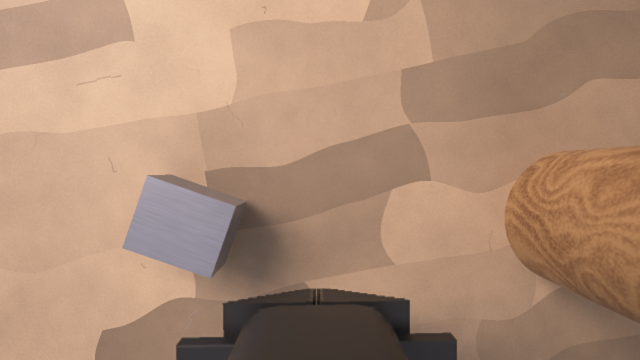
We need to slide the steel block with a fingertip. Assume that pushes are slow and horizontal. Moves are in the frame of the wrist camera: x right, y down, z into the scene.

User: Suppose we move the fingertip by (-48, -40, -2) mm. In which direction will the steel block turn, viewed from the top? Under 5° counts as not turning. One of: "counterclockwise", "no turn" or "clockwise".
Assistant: counterclockwise

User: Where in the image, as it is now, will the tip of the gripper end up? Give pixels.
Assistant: (209, 211)

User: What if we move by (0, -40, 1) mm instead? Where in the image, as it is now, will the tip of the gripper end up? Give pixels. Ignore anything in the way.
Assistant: (316, 210)
